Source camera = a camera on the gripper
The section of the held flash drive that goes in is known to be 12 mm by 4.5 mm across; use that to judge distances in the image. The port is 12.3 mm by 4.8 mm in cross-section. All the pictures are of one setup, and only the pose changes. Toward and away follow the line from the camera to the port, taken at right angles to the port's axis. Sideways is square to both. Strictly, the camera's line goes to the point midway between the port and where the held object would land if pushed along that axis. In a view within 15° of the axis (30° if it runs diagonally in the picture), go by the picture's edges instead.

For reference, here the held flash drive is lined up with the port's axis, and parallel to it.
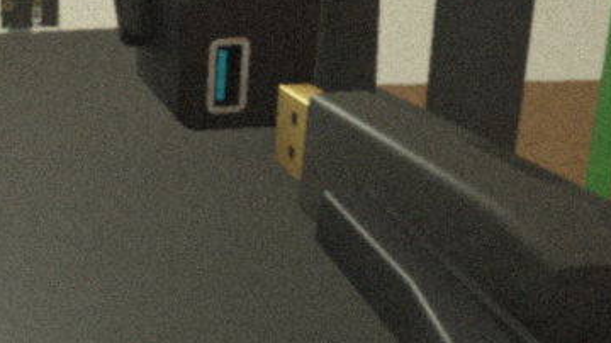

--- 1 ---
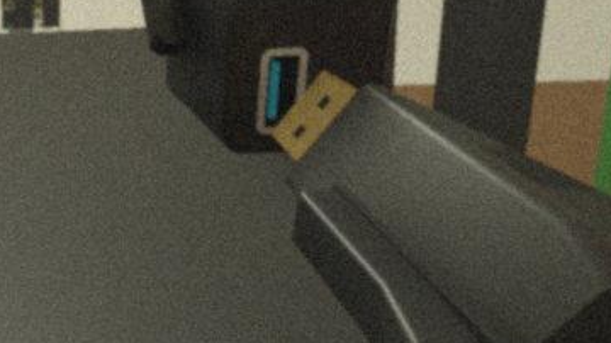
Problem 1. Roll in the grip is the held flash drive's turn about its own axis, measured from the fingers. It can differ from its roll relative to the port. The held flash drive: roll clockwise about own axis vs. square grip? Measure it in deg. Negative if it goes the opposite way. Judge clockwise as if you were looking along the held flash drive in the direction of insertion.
+31
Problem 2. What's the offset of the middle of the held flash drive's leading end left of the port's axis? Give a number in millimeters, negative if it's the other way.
0.0
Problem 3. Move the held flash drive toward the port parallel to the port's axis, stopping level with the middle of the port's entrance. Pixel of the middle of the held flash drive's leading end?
[281, 91]

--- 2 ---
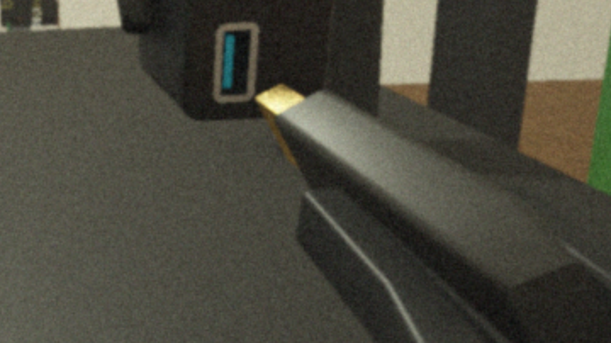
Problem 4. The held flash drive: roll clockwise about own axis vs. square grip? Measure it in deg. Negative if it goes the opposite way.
-28
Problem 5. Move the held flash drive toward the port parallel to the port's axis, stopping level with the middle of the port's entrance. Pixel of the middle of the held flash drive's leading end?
[234, 84]

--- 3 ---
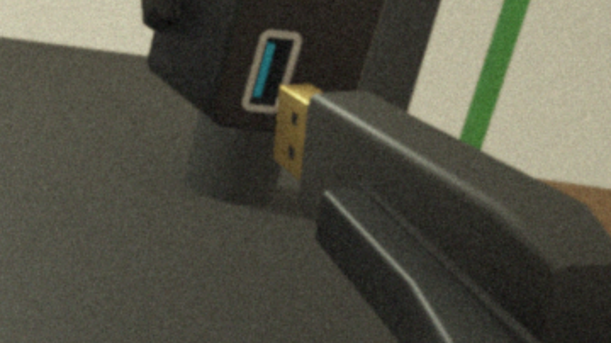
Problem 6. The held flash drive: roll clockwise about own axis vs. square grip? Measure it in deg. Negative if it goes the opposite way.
0
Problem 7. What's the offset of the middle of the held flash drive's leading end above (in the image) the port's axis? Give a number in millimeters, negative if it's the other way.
-5.1
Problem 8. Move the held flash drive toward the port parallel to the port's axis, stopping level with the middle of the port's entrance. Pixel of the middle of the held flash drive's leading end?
[243, 91]

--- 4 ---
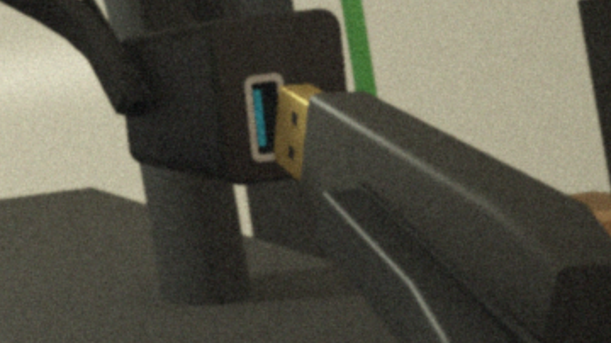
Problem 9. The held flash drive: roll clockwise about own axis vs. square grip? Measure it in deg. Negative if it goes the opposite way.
0
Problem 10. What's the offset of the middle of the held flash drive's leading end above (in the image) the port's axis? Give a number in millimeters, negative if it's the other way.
-0.5
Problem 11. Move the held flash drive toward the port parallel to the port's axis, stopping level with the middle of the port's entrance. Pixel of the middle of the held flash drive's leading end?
[246, 118]

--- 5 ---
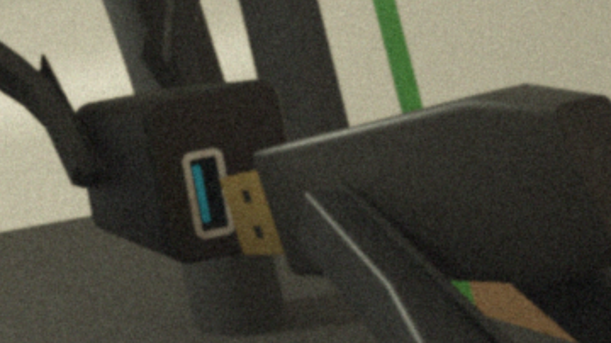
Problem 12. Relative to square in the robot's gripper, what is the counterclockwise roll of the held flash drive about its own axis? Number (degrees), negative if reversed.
+11
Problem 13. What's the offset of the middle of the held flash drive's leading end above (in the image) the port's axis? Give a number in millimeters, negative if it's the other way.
-2.0
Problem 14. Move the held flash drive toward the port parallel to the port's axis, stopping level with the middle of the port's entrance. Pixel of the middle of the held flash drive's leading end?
[211, 206]

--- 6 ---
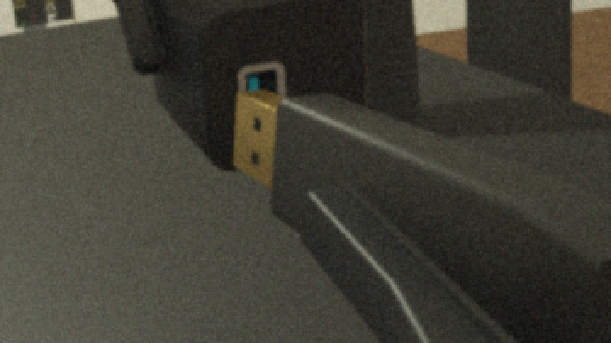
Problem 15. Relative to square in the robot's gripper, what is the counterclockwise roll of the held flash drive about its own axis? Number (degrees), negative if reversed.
0
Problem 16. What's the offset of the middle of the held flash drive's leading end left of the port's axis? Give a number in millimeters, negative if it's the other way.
+5.0
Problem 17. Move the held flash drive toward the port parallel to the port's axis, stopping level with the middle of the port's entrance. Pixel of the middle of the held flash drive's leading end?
[230, 112]

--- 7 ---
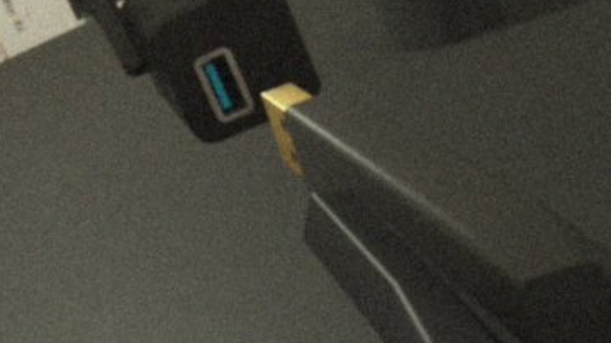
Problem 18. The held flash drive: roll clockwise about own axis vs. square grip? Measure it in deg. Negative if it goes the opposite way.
-20
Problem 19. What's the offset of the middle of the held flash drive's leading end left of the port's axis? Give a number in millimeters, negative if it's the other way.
+0.4
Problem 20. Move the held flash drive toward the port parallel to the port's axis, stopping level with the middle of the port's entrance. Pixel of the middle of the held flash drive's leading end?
[223, 72]
